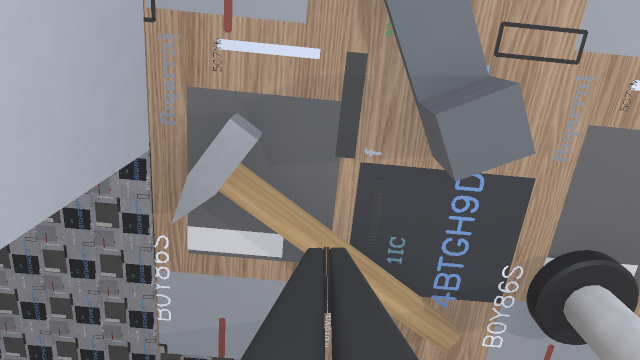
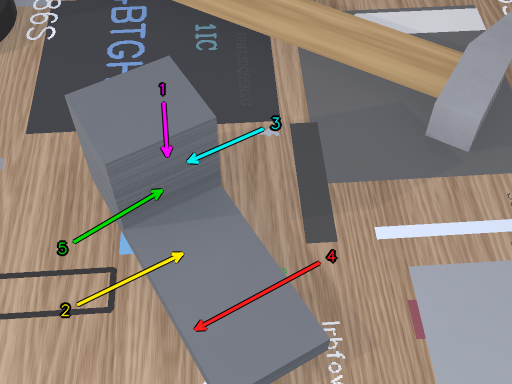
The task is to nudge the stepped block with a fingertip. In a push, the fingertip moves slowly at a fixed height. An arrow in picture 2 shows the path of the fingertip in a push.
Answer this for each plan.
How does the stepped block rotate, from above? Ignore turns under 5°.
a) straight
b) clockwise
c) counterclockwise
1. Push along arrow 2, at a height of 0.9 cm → c
